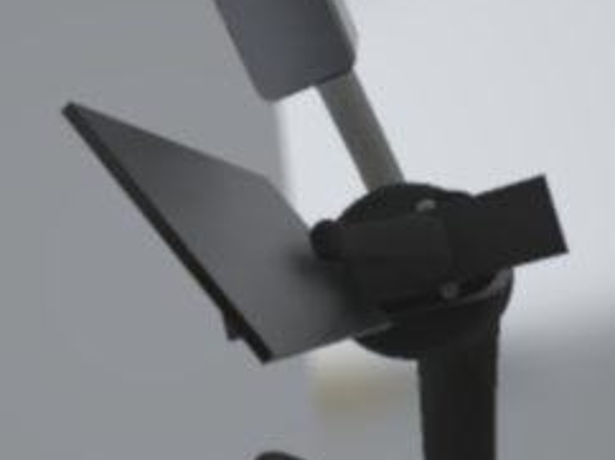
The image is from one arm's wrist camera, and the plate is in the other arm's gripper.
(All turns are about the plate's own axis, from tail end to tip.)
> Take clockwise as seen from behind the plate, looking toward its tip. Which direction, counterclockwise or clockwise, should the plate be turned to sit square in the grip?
counterclockwise
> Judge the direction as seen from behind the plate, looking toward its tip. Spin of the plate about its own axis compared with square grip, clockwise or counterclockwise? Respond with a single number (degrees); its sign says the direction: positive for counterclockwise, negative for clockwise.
-25
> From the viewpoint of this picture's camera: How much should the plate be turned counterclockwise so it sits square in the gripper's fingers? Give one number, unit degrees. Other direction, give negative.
-25
